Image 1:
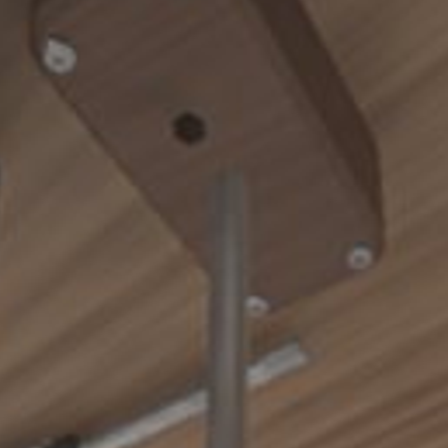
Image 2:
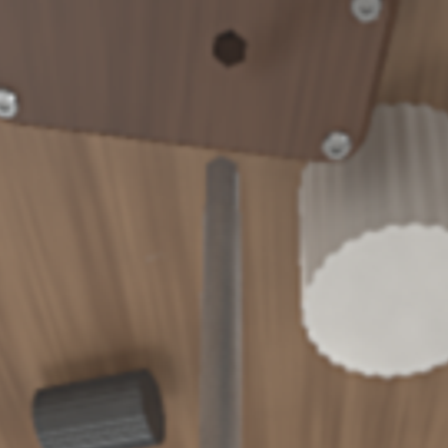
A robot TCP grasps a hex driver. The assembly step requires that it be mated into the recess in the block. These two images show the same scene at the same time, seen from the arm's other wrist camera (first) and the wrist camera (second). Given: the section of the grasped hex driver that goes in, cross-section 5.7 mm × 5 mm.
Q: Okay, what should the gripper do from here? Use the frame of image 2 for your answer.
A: Roll the hex driver 9 degrees clockwise, as seen from its back end. Move the hex driver 1 mm right and 8 mm towards the camera. Then guide it straight in.
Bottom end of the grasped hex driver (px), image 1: [229, 183]
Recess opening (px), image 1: [189, 129]
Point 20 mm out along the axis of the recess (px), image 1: [186, 219]
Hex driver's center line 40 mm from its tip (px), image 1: [227, 392]
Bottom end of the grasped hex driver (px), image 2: [222, 170]
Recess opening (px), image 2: [229, 48]
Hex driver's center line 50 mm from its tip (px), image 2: [219, 430]
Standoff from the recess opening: 17 mm
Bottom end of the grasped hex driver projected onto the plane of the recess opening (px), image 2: [222, 97]
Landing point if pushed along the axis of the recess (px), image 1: [230, 107]
